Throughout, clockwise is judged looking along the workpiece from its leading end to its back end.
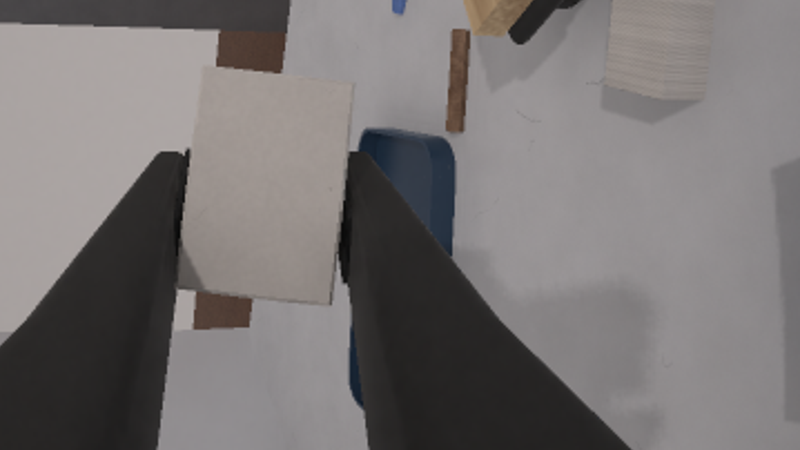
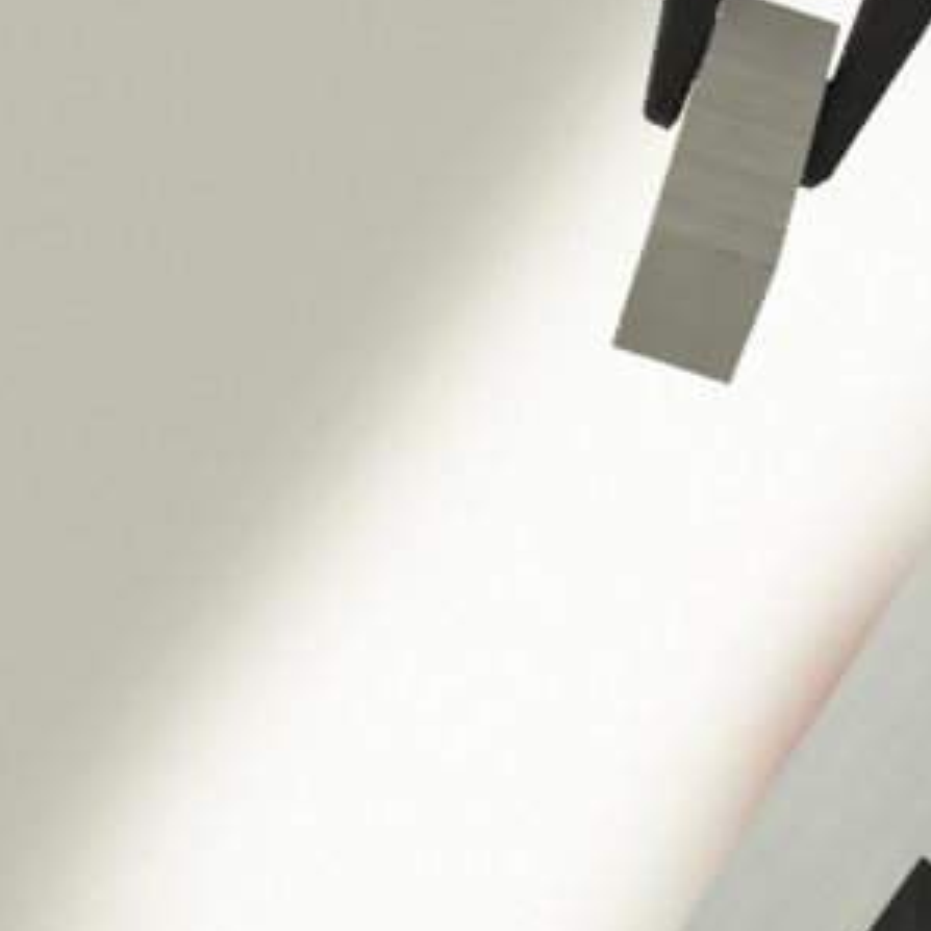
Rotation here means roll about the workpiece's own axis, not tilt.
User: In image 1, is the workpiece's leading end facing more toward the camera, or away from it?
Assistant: away
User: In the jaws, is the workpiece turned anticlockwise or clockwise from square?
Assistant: anticlockwise
